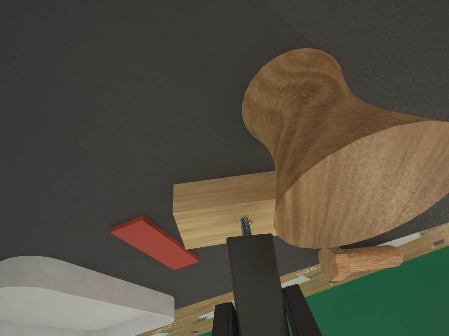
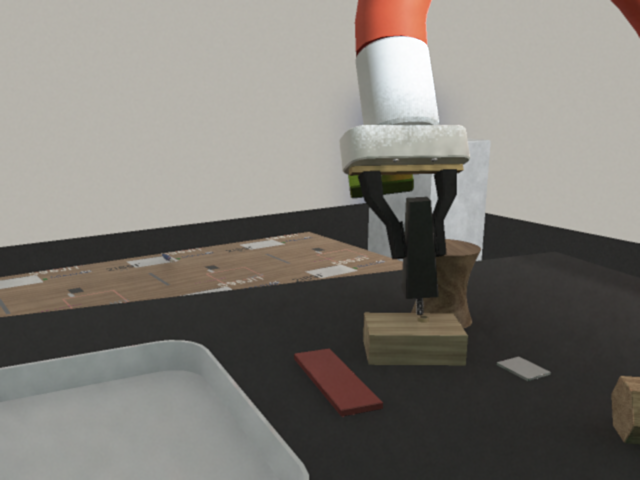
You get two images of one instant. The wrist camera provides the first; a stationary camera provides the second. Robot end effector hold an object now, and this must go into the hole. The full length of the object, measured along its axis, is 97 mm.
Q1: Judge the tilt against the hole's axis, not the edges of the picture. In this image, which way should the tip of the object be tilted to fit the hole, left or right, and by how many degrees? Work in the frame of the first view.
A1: Left, 4 degrees
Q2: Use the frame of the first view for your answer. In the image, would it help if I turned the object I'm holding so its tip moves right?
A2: No
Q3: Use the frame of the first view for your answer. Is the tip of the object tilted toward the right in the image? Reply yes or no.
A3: yes
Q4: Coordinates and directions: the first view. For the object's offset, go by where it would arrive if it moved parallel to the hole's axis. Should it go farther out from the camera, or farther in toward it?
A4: Farther out from the camera, 6 mm.
